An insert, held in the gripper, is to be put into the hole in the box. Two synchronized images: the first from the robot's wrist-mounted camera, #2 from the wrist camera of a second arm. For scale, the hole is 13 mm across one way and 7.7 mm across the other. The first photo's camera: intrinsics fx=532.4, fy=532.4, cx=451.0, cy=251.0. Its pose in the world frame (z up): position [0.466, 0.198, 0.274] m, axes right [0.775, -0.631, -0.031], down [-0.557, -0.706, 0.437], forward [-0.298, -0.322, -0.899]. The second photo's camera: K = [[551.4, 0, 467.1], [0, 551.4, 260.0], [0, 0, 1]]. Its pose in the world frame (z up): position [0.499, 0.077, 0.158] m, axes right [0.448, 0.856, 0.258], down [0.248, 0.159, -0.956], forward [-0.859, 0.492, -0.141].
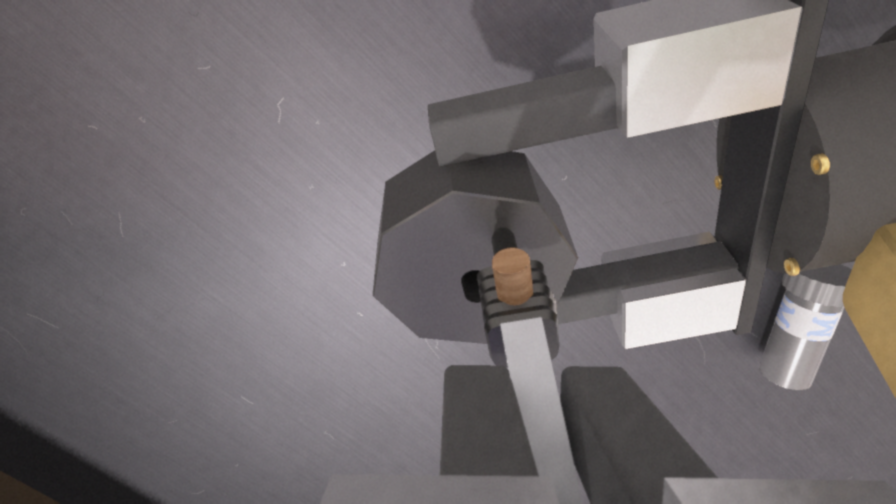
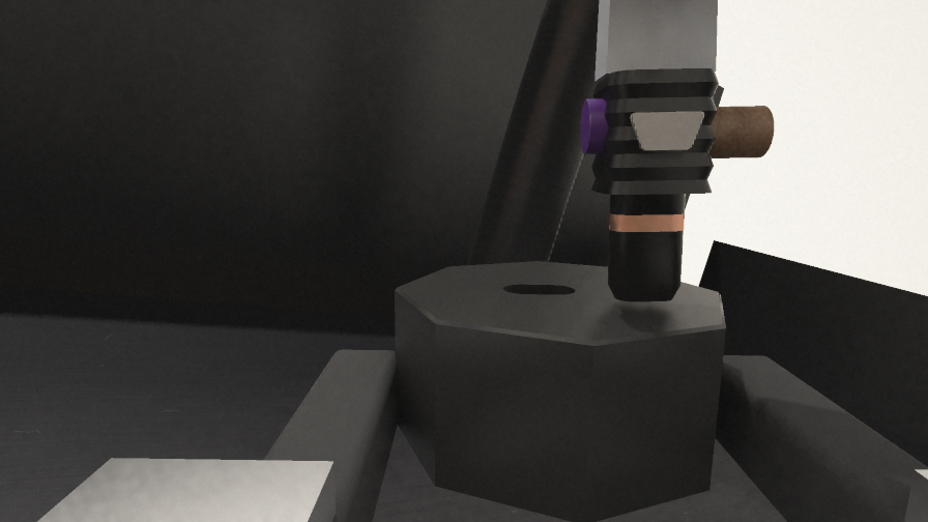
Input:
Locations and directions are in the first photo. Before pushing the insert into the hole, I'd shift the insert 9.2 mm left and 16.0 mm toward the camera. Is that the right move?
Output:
Not yet. That move goes the wrong way. Shift the insert 9.2 mm left and 16.0 mm away from the camera. Then guide it straight in.
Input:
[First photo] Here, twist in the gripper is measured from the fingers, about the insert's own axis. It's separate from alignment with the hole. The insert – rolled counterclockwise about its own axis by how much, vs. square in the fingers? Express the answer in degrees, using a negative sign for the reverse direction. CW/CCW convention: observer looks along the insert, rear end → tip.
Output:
10
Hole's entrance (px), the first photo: (476, 286)
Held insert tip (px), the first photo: (503, 240)
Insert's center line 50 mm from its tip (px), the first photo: (537, 408)
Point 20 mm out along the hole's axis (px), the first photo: (482, 340)
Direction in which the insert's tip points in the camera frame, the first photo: [-0.06, -0.66, 0.75]
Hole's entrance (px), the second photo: (539, 289)
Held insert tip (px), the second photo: (643, 297)
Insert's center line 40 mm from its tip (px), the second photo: (653, 37)
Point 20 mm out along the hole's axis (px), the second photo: (543, 176)
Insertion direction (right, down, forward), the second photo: [-0.01, 0.98, 0.18]
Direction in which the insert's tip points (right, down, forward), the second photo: [0.02, 0.98, 0.18]
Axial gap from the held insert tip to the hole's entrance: 1.1 mm
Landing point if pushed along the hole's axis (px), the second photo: (642, 304)
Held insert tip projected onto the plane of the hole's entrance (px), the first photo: (502, 238)
